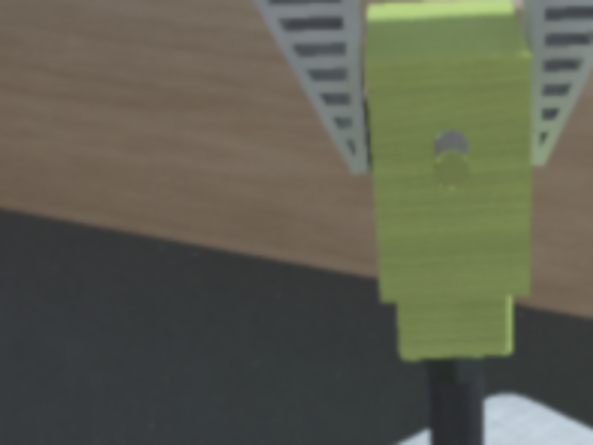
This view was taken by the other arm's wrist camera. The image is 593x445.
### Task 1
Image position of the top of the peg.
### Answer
(454, 363)
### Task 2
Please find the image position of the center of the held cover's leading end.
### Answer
(453, 325)
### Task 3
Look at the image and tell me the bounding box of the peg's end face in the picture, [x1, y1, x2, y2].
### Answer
[425, 343, 483, 383]
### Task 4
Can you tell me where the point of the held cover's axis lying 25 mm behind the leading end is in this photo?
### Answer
(449, 226)
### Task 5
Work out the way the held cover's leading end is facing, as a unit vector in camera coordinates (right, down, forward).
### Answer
[0.03, 0.86, 0.50]
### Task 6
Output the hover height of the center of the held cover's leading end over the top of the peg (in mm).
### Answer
10.2
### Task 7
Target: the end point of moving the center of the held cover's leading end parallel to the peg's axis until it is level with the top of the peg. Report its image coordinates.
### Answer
(454, 363)
